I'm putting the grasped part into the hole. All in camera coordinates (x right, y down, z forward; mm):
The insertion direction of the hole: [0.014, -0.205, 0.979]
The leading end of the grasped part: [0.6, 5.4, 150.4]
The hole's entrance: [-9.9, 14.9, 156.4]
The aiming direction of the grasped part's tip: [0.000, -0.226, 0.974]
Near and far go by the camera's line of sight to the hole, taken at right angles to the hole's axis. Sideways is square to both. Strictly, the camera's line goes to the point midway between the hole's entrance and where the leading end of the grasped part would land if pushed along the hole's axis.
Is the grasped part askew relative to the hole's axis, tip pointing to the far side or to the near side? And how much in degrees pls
Near side, 1.1°
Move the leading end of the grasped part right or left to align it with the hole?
Left
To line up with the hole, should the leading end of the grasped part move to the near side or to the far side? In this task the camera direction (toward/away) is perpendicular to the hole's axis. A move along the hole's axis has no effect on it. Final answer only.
Far side
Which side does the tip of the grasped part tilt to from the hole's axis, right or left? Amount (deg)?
Left, 1.0°
